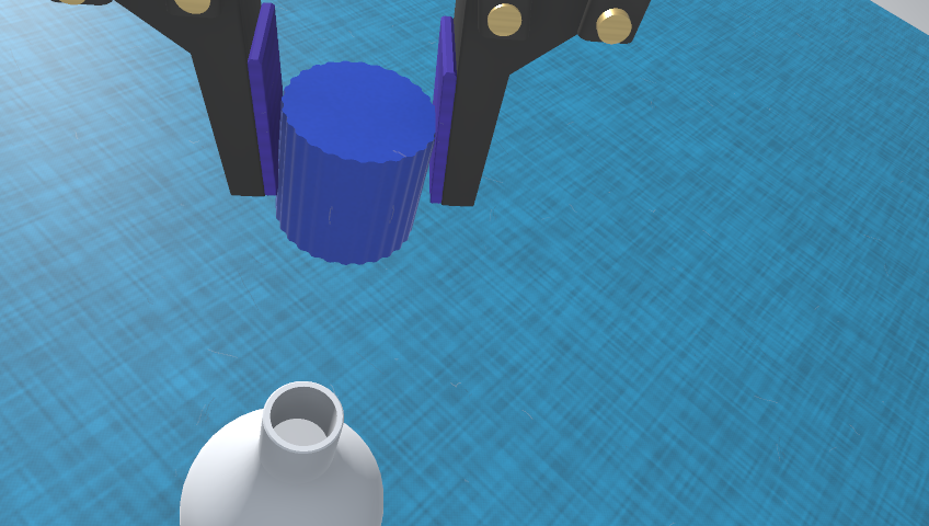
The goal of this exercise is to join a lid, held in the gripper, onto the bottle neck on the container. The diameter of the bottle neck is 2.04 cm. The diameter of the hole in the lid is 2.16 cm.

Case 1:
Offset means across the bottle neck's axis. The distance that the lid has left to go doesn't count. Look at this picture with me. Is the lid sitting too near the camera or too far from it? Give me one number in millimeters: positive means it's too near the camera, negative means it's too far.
-4.8 mm
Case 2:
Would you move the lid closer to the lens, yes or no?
Yes
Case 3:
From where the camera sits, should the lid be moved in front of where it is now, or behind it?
in front
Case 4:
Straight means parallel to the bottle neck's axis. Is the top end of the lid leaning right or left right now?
Left
